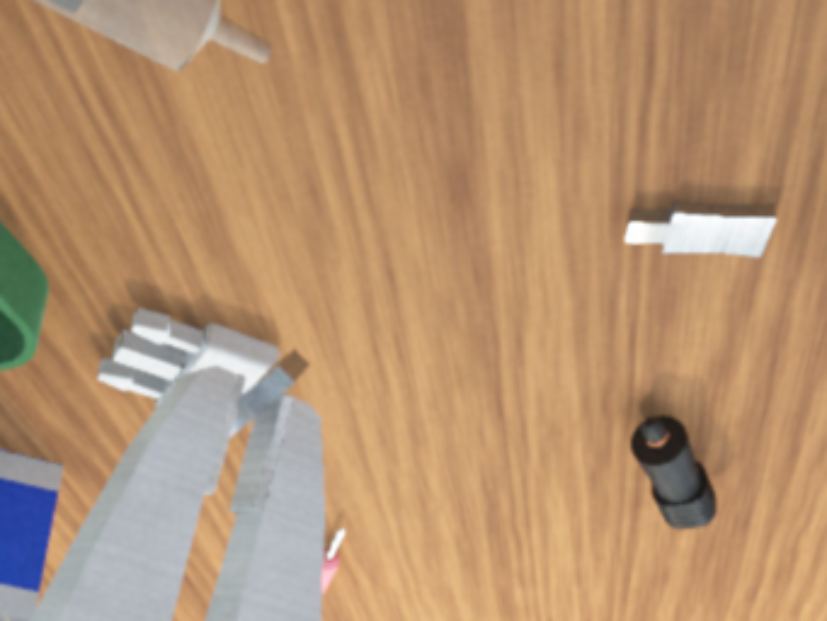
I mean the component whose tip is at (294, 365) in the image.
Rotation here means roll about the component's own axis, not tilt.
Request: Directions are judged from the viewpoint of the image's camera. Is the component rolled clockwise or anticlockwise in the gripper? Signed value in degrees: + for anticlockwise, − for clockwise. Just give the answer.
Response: -30
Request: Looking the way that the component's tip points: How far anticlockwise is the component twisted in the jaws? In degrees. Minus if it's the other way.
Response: 30
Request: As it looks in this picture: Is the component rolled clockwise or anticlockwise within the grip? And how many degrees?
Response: 30° clockwise
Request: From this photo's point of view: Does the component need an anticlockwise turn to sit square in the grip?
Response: Yes
